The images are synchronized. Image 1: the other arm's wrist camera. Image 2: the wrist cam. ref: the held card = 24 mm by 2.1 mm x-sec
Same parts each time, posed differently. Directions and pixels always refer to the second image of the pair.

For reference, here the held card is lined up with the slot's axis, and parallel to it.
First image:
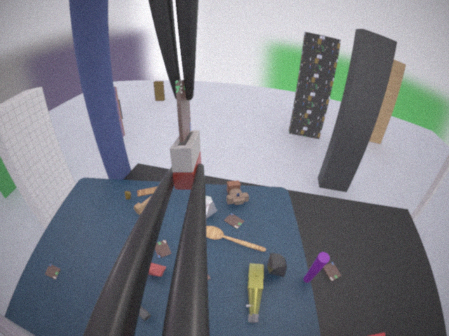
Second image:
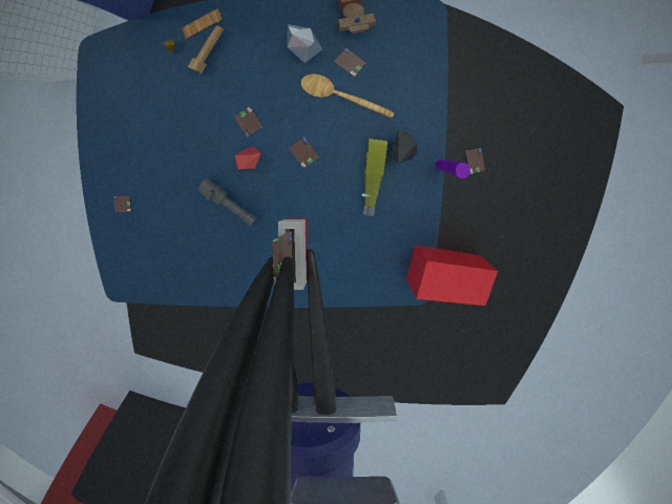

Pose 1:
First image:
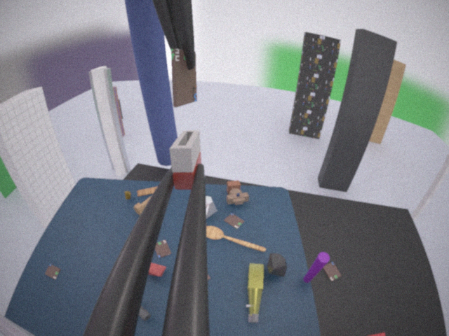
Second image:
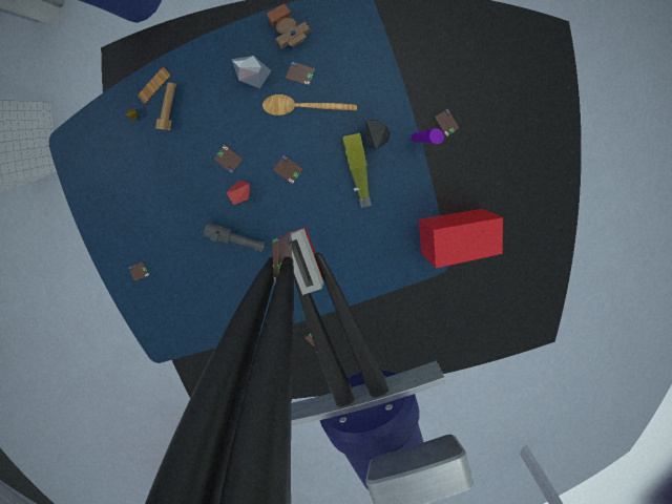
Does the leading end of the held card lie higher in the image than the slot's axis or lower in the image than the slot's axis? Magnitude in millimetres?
Higher, 7.3 mm

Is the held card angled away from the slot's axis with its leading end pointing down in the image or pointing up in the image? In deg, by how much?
0.0 degrees

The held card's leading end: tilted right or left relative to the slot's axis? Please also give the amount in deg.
0.0 degrees
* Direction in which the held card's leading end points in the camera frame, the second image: [0.00, -0.20, 0.98]
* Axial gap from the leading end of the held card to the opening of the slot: 18.6 mm

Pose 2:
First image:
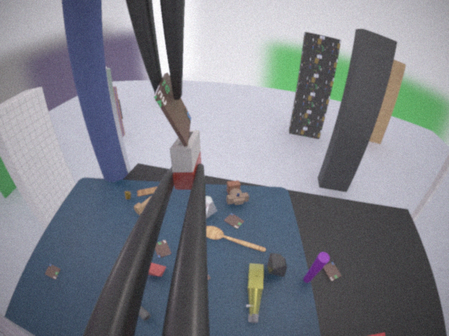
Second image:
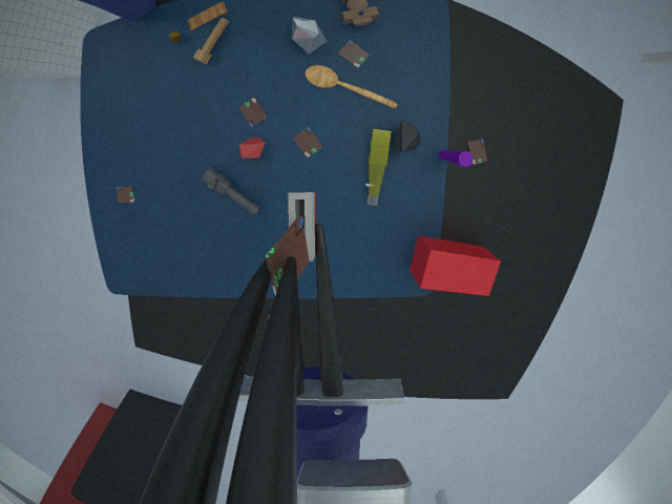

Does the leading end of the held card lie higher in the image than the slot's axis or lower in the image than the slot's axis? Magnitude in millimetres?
Lower, 5.0 mm

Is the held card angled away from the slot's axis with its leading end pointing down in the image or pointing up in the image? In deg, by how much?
Up, 24.0 degrees

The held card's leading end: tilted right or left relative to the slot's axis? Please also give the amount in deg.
Right, 16.1 degrees
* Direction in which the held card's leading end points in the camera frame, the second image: [0.27, -0.57, 0.77]
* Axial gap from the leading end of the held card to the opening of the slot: 5.2 mm

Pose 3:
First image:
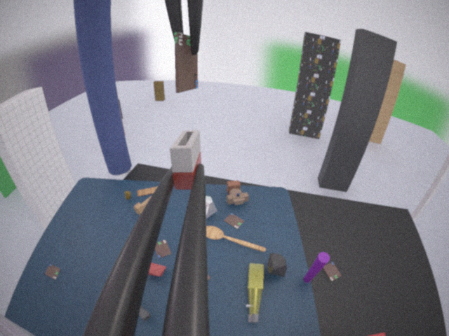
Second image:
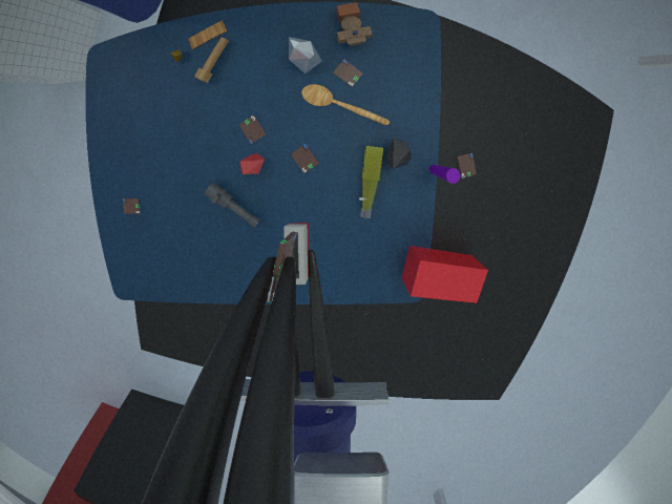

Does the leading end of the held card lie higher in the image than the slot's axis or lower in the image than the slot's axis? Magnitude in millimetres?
Higher, 5.0 mm

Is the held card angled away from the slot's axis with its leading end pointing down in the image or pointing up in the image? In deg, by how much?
Up, 1.1 degrees

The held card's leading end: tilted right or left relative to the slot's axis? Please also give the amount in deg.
Left, 0.6 degrees
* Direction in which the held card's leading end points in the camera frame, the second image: [-0.01, -0.21, 0.98]
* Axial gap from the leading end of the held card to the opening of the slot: 26.9 mm

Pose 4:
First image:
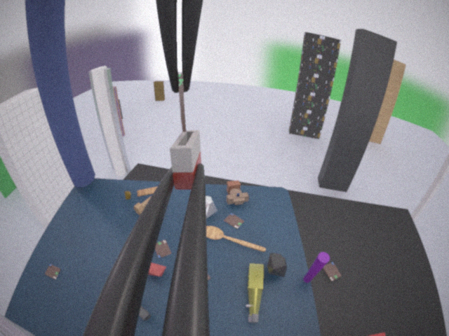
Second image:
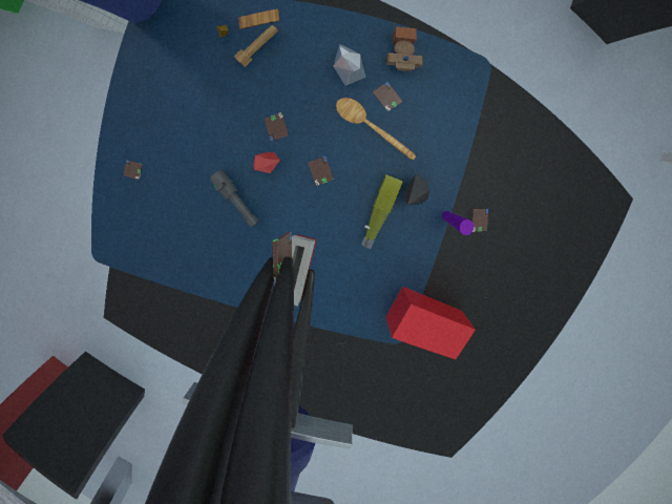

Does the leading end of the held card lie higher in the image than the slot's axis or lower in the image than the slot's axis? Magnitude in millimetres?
Higher, 8.1 mm

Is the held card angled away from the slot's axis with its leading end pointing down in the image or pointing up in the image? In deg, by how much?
Up, 4.1 degrees

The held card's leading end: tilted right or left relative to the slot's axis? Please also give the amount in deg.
Right, 0.6 degrees
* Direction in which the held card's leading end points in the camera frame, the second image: [0.00, -0.20, 0.98]
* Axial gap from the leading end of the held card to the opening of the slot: 5.5 mm

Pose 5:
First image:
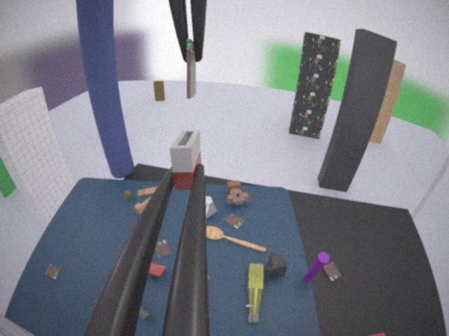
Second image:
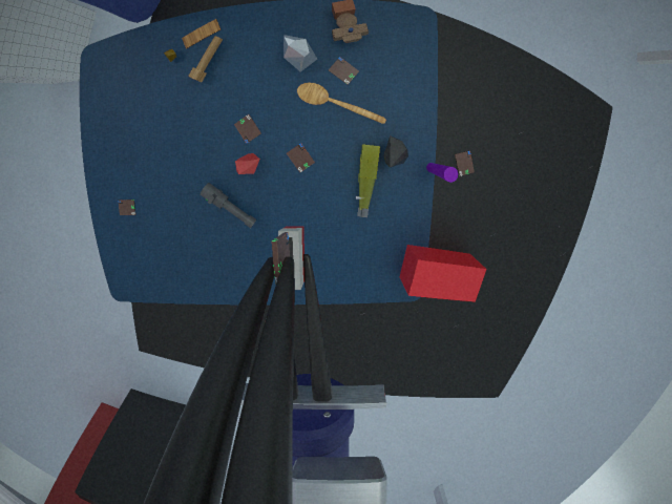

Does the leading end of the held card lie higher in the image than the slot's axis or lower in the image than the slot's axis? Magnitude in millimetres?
Higher, 6.7 mm

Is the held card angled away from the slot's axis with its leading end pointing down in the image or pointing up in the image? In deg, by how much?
Down, 1.3 degrees

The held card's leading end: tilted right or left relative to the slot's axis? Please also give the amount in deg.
Left, 1.9 degrees
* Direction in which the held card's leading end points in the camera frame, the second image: [-0.04, -0.19, 0.98]
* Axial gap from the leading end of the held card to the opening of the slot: 23.0 mm
